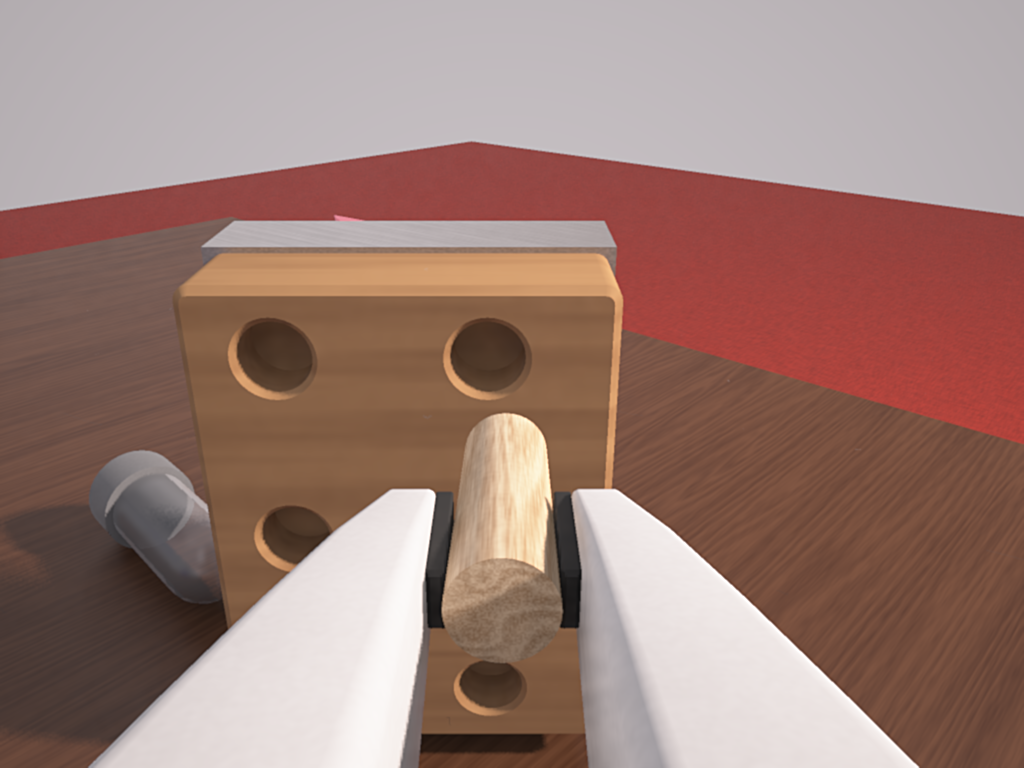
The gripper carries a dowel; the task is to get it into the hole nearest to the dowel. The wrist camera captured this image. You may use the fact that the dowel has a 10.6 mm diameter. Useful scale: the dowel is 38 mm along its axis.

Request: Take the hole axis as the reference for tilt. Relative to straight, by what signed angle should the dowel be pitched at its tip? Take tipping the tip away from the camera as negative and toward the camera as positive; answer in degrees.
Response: +7°

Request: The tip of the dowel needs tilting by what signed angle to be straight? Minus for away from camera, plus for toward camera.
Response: +7°

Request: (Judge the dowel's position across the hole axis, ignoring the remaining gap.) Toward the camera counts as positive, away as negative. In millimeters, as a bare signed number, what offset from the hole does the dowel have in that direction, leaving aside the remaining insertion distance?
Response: 3.5

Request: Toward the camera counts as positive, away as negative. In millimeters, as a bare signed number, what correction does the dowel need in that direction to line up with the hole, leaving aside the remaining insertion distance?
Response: -3.5

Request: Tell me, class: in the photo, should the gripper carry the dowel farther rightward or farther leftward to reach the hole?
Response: It should carry it farther leftward.

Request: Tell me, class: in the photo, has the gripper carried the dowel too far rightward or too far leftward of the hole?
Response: It has carried it too far rightward.

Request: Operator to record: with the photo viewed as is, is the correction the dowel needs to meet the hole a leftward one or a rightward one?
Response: Leftward
